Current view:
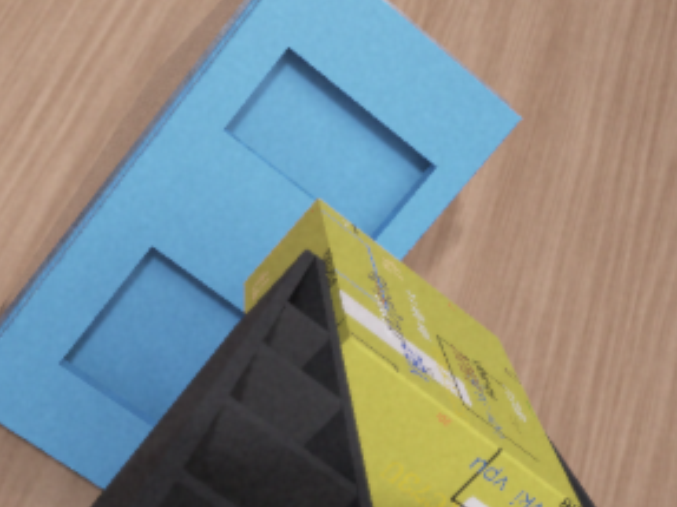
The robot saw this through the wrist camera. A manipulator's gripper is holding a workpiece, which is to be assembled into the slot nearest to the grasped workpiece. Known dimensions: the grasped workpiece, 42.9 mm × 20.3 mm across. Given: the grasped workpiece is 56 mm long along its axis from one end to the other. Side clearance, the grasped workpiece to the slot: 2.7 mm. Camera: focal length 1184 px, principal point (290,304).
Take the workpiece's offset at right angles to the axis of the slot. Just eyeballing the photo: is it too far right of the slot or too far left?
It's too far left.

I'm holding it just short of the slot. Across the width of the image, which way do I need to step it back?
To the right.

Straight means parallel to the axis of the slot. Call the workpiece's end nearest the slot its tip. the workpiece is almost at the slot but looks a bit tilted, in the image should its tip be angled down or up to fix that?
its tip should be angled down.

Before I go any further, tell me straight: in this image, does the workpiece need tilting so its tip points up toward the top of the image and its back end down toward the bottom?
No

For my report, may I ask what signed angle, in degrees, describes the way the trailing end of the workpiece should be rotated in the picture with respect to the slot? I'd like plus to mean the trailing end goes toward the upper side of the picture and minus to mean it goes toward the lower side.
+4.1°

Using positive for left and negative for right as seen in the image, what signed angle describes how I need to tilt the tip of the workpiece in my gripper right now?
2.1°

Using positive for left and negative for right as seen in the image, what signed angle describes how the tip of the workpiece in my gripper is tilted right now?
-2.1°

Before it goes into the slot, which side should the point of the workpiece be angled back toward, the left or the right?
It should be angled back toward the left.

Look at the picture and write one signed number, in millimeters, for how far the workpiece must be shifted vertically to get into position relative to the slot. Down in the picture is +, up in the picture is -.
-9.3 mm

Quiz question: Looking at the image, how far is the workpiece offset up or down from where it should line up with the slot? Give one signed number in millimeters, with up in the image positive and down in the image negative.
-9.3 mm
